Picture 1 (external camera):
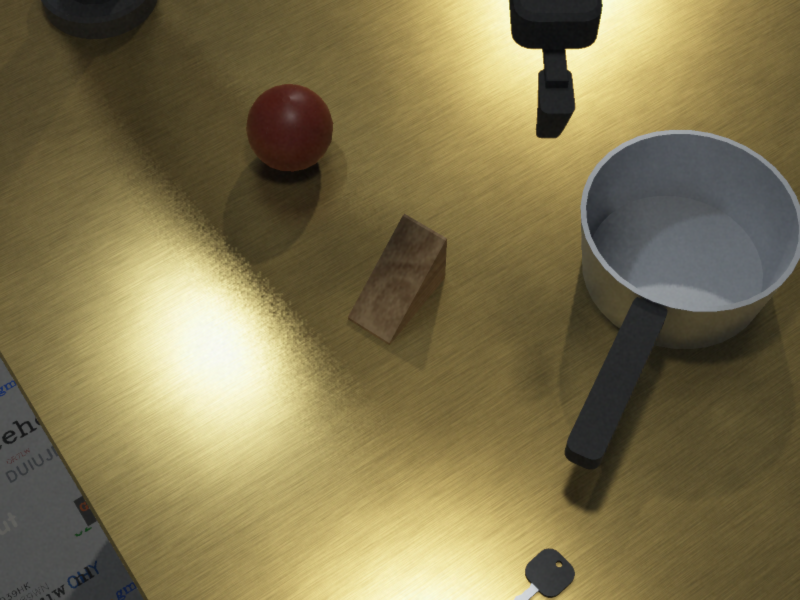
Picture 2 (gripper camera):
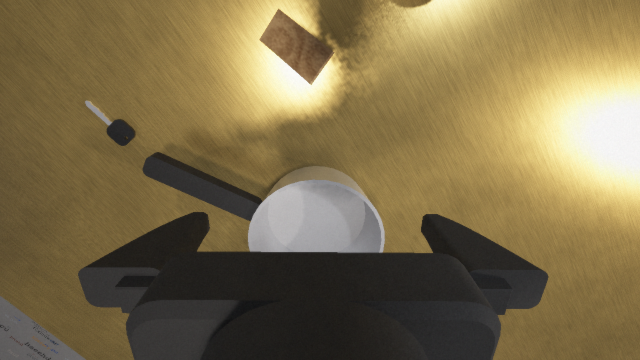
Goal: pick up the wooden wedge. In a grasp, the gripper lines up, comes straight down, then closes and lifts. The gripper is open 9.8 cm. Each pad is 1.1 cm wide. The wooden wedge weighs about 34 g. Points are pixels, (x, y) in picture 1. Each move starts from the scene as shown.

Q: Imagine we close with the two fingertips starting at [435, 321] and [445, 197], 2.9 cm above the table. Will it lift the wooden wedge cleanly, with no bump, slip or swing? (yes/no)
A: no

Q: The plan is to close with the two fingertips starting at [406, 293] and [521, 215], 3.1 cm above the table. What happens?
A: It slips out as the fingers close.
